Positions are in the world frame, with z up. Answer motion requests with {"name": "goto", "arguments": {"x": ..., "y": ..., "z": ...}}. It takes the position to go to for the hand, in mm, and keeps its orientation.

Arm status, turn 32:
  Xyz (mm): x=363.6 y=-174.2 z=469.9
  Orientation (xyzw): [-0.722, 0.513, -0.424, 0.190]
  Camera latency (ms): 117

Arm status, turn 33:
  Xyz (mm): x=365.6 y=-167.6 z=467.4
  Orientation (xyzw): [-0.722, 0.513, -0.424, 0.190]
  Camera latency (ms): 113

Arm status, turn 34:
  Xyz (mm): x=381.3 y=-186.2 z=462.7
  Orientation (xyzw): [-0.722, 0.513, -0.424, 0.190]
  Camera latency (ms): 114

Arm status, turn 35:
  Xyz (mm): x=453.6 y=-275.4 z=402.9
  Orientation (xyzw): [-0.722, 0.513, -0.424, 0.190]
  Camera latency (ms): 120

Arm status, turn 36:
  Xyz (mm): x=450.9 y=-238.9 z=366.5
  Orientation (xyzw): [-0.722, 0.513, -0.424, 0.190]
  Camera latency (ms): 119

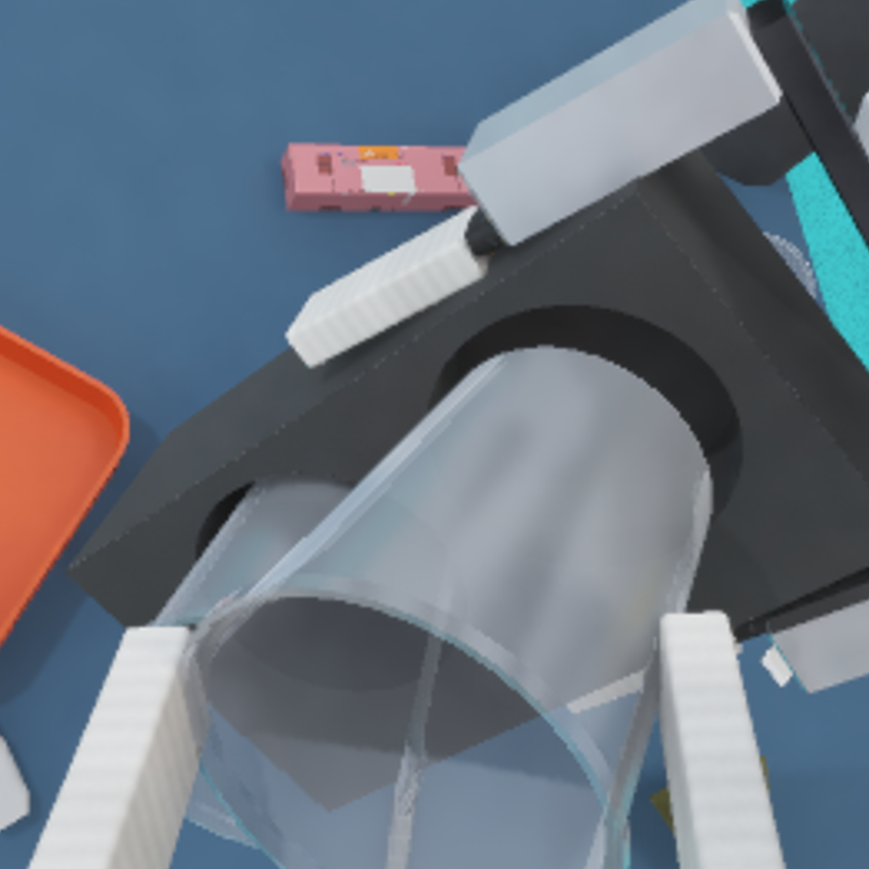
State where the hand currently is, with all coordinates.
x=450.9 y=-238.9 z=366.5
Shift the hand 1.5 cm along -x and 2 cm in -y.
{"name": "goto", "arguments": {"x": 435.9, "y": -258.9, "z": 366.5}}
